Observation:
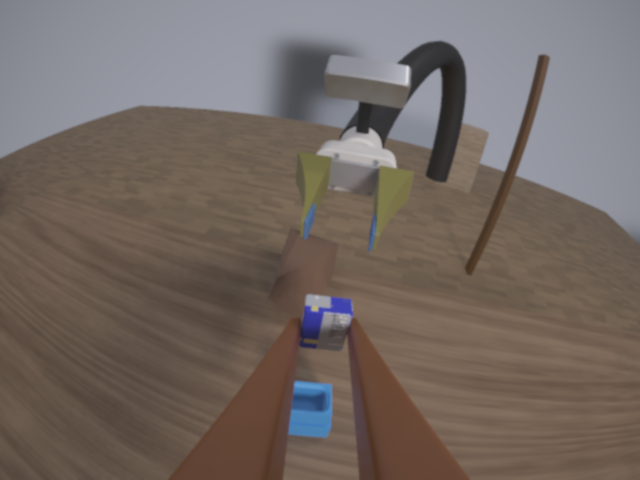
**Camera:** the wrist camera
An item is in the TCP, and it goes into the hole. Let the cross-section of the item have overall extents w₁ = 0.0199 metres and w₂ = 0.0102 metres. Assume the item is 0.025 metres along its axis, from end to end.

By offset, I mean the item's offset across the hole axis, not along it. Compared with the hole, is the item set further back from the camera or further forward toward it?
Further back
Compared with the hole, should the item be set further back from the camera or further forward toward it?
Further forward
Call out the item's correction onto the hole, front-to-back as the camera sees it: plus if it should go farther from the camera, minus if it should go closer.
-1.5 mm
